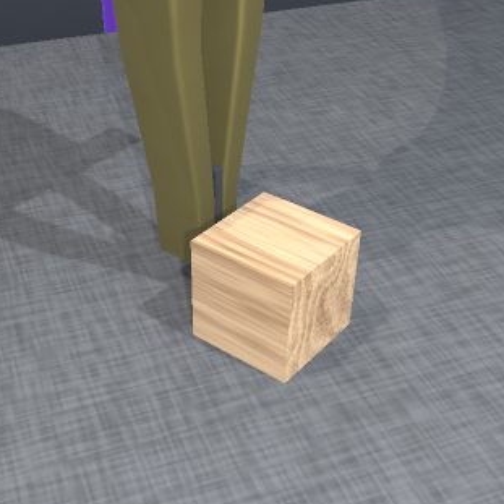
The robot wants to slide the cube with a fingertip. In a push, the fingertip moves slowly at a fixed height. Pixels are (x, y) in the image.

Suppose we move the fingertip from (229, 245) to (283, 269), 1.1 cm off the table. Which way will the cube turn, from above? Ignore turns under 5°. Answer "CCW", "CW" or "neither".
CW
